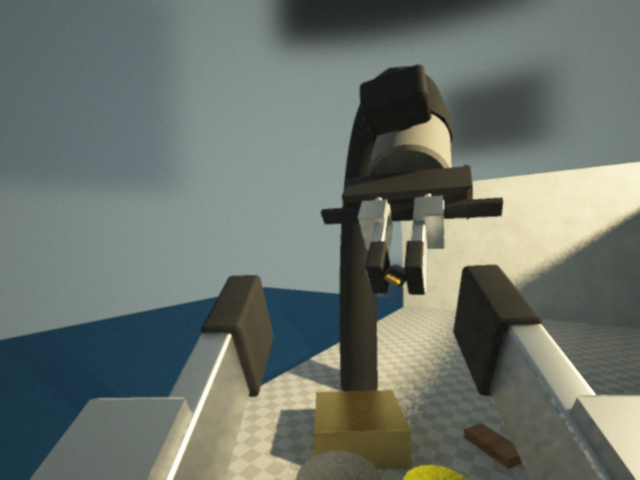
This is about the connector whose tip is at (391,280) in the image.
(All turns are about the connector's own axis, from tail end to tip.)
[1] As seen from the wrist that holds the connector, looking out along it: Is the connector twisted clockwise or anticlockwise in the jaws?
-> anticlockwise
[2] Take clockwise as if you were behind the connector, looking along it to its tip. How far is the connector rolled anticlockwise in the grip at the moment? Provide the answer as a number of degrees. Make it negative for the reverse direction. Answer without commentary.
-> 27
